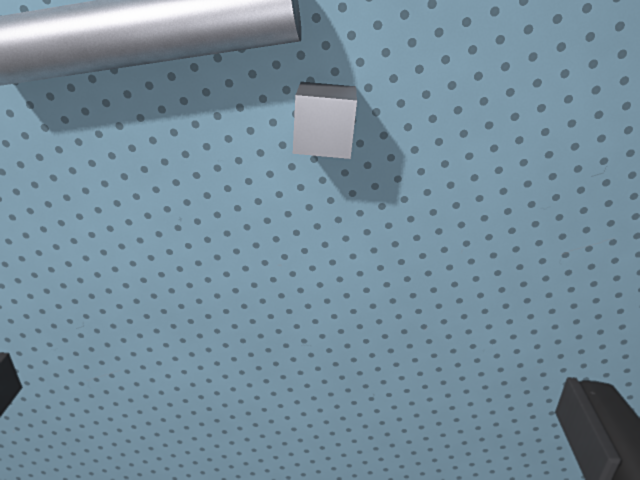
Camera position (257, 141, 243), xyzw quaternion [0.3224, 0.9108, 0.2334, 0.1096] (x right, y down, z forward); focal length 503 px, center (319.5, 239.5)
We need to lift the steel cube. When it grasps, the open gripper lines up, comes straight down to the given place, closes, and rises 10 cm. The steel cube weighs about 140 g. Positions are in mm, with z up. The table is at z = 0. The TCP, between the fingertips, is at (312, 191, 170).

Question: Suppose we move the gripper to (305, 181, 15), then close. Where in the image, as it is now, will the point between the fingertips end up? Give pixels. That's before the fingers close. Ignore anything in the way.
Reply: (319, 107)

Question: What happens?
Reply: It's held firmly, and lifts cleanly.
